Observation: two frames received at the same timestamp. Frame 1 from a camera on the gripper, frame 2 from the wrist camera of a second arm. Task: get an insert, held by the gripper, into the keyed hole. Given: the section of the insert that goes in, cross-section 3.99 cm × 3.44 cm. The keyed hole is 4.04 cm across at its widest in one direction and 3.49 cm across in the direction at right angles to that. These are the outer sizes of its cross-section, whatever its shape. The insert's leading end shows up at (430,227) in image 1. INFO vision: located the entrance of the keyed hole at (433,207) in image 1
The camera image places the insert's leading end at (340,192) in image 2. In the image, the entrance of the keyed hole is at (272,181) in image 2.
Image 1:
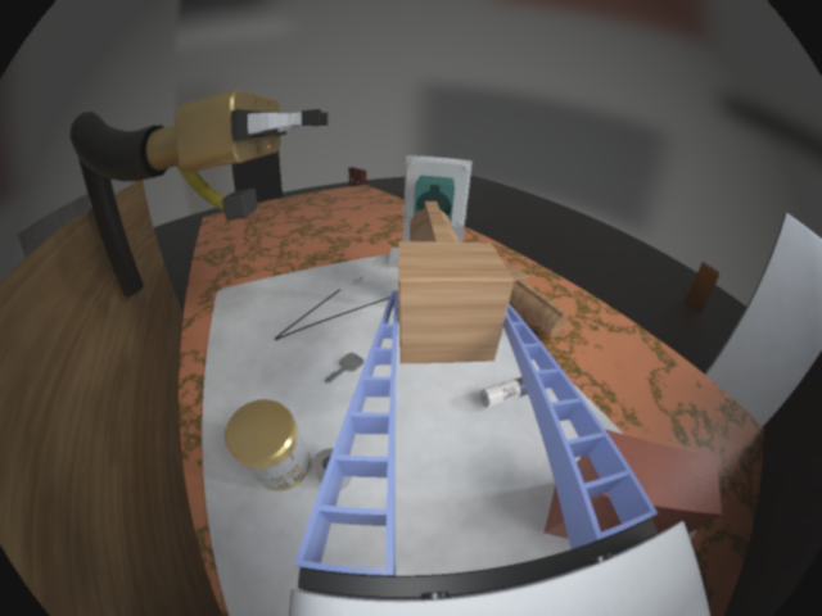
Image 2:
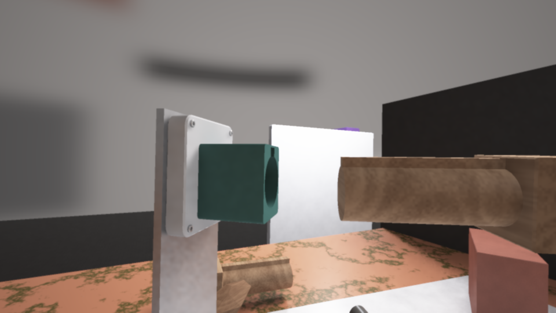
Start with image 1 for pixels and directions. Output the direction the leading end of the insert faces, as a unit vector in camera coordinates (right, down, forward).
[-0.02, -0.58, 0.81]
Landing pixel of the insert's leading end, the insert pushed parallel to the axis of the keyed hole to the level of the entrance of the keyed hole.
(432,212)
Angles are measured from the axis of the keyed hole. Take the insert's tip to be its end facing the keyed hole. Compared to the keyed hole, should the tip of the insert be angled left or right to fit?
Right.
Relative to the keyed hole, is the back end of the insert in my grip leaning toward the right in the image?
Yes
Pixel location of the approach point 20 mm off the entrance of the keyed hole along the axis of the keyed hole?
(432,213)
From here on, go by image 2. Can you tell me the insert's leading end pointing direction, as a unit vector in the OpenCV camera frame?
[-1.00, -0.01, 0.10]
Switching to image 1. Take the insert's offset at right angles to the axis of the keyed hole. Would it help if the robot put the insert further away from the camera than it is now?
No
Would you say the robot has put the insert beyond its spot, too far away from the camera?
Yes
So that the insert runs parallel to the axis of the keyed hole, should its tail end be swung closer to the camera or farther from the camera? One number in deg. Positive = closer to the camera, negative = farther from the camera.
-1
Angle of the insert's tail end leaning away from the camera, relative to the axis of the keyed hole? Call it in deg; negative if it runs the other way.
-1
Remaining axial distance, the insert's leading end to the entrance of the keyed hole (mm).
44.8 mm
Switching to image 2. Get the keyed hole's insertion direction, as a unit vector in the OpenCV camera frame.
[-0.97, -0.01, 0.24]
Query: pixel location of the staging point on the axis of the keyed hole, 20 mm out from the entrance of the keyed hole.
(301,182)
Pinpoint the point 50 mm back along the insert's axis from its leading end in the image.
(424,194)
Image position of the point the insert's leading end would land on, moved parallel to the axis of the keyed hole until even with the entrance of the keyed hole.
(271,189)
